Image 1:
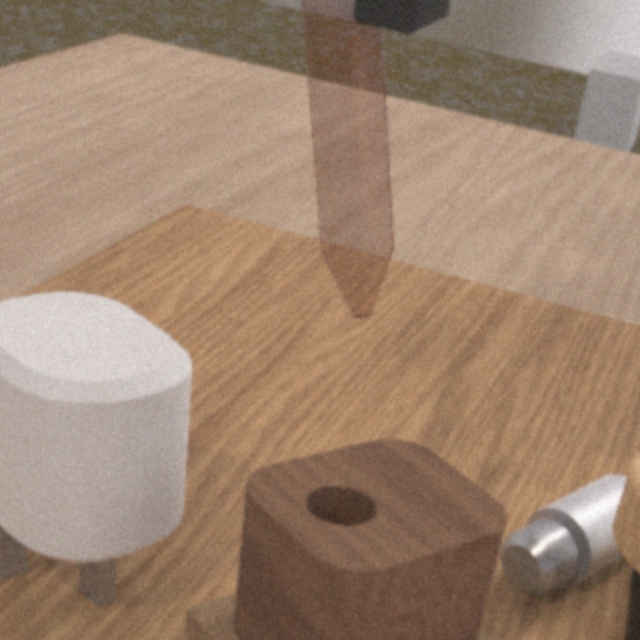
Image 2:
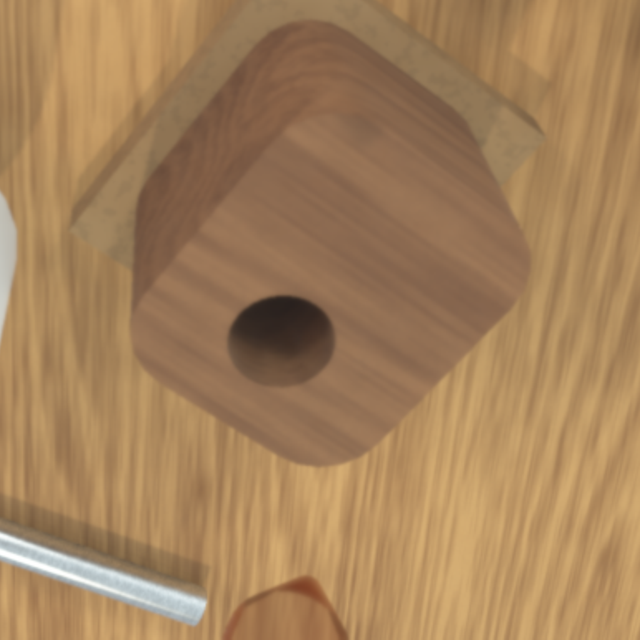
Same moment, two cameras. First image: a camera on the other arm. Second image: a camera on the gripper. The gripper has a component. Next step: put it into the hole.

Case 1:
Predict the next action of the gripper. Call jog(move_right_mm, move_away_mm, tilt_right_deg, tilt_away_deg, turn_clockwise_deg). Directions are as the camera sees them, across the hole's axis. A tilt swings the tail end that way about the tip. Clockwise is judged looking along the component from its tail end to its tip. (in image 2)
jog(0.9, -4.4, 14, 13, 0)
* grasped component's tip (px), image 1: [362, 316]
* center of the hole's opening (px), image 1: [341, 505]
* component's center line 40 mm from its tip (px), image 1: [344, 54]
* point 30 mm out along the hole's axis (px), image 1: [363, 360]
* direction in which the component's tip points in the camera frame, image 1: [0.05, 0.94, 0.33]
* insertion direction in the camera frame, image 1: [-0.15, 0.82, 0.55]
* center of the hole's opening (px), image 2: [281, 342]
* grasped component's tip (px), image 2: [307, 588]
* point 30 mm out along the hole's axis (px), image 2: [302, 491]
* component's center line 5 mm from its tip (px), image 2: [298, 615]
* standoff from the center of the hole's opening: 39.9 mm
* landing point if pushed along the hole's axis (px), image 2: [278, 372]
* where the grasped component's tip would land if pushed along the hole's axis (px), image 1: [332, 516]
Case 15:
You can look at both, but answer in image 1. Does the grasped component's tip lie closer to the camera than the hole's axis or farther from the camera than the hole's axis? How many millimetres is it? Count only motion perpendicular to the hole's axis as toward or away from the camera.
closer, 4.3 mm
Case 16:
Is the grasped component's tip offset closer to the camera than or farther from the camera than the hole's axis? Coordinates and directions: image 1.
closer
